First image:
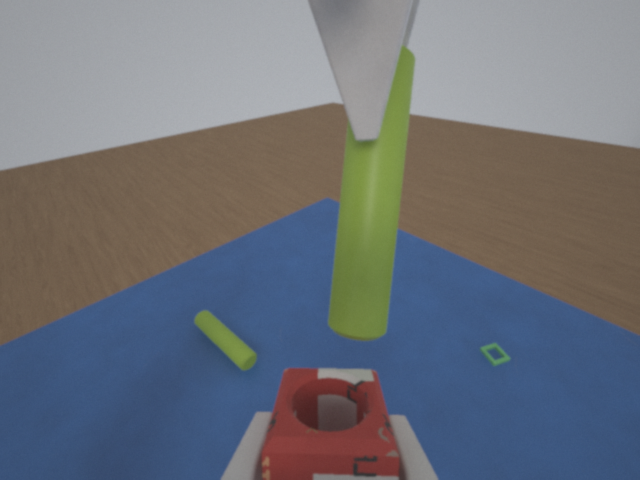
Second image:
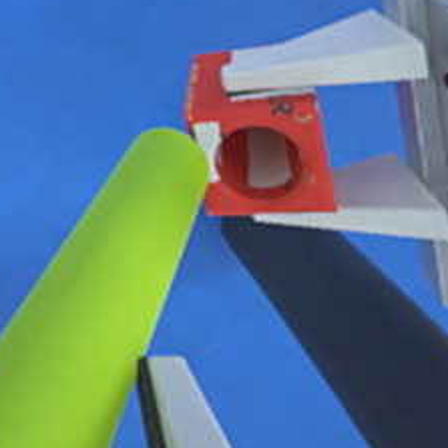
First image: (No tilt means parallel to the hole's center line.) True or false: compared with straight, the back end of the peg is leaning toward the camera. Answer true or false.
false
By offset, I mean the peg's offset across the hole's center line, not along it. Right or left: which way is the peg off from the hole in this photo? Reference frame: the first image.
It's off to the right.
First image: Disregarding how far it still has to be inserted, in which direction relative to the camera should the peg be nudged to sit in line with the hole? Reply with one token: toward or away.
toward
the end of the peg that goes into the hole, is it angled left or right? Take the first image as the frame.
left
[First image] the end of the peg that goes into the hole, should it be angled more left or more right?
right
